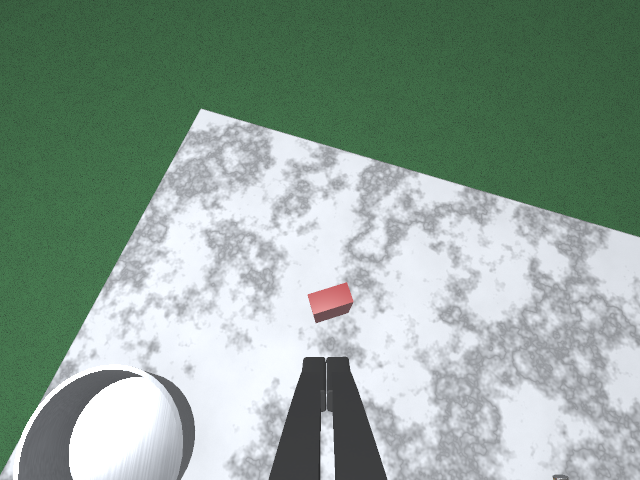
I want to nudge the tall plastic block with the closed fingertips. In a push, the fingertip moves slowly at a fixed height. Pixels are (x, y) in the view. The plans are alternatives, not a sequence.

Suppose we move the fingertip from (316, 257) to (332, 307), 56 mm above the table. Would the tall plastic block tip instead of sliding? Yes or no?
Yes

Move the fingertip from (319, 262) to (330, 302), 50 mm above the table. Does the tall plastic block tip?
Yes

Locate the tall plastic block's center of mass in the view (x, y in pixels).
(329, 304)

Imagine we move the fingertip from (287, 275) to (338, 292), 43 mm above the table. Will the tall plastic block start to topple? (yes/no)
yes

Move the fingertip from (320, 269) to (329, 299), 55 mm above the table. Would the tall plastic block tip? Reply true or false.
true
